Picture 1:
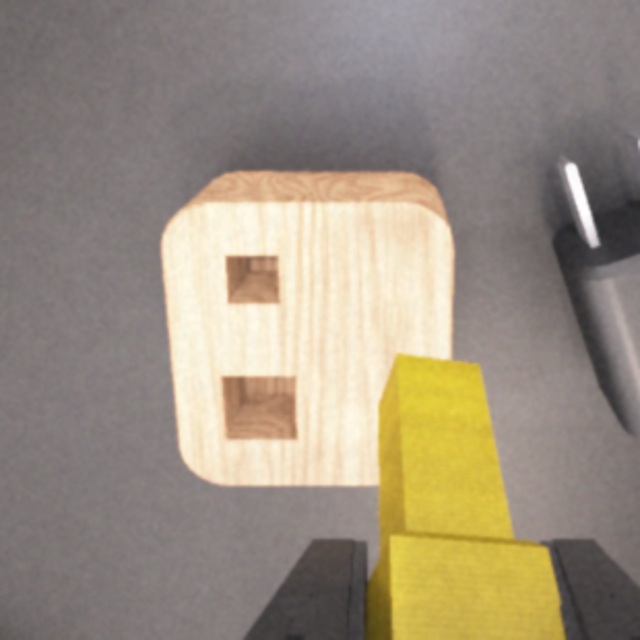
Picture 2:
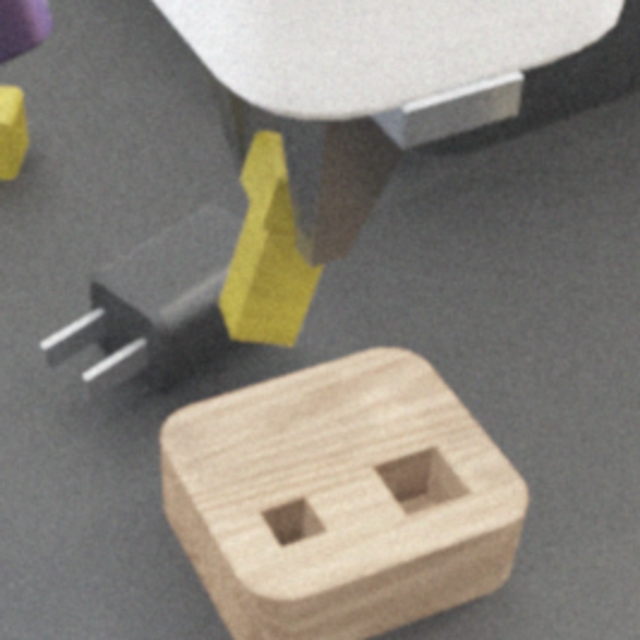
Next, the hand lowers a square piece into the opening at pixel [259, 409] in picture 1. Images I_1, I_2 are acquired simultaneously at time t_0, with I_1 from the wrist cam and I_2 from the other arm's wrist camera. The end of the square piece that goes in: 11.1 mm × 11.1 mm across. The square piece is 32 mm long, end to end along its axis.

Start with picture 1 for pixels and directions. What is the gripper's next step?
Swing the square piece's tail end 5.1° left and 18.1° towards the camera, pivoting on its leading end. Twist it 13.2° counterclockwise, as seen from its tail end. Move the square piece 24 mm left and 23 mm away from the camera. Then slide it straight in.
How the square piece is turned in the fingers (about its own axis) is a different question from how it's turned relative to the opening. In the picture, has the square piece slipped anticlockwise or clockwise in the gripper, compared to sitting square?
clockwise
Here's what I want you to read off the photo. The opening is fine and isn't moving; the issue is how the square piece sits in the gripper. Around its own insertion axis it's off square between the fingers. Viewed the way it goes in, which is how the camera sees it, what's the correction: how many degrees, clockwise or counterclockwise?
13.5 degrees counterclockwise
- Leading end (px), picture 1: [426, 383]
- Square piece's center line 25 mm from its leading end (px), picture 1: [449, 608]
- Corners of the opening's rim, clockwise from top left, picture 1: [221, 377], [294, 377], [297, 440], [225, 440]
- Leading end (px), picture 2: [255, 325]
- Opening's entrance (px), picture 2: [421, 478]
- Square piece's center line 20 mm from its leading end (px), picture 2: [290, 223]
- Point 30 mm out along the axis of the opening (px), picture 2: [442, 349]
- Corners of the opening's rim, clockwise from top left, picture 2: [371, 465], [435, 444], [472, 492], [407, 514]
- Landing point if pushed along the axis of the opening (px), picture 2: [253, 407]
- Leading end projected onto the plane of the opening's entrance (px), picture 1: [419, 309]
